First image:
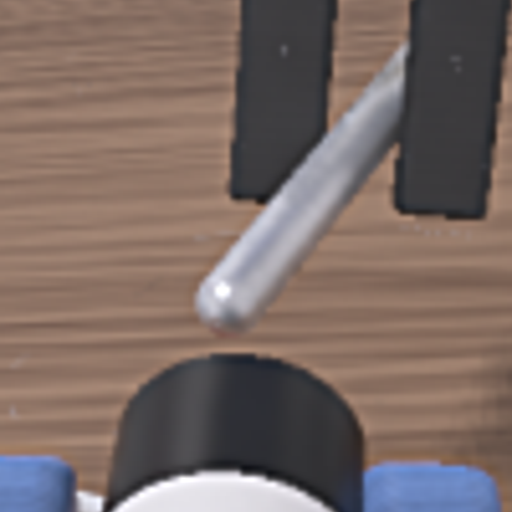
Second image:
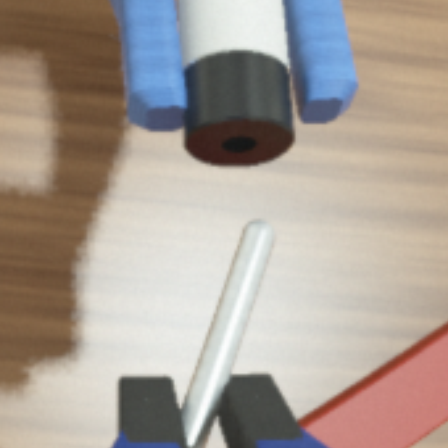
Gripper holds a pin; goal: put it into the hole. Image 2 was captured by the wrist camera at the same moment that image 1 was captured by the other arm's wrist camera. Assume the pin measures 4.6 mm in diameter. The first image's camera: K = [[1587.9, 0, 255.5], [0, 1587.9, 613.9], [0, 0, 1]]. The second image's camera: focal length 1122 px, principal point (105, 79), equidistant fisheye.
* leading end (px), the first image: (216, 321)
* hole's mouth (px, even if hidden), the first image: (241, 449)
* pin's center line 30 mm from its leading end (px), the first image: (374, 124)
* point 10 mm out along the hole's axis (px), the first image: (251, 350)
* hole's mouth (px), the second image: (239, 144)
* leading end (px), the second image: (263, 221)
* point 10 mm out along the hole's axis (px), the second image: (243, 210)
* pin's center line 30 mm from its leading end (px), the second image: (192, 431)
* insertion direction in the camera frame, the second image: [0.00, -0.86, 0.51]
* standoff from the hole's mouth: 11.9 mm
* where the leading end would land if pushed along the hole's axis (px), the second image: (258, 142)
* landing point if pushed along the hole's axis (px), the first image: (201, 437)
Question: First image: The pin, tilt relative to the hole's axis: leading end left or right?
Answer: left
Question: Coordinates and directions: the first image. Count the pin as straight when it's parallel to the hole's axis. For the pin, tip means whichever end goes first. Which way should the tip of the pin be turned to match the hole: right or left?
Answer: Right
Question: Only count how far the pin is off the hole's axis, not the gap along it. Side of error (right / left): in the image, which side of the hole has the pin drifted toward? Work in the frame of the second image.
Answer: Right
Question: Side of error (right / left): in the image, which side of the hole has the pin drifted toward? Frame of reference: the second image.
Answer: Right
